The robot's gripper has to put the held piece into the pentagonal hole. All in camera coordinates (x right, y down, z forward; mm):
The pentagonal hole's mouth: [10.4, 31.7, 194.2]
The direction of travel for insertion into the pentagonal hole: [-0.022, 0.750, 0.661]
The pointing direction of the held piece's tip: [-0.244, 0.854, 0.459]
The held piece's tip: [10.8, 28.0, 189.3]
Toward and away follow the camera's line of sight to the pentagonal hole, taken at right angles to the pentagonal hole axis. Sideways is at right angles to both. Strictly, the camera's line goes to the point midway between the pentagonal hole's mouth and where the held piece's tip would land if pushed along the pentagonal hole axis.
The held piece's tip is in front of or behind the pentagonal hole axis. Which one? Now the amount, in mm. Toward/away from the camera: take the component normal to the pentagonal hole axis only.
In front, 1.2 mm

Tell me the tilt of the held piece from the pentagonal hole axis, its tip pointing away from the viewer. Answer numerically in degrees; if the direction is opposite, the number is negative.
-14

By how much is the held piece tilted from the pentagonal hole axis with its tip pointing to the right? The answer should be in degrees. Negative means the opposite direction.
-11
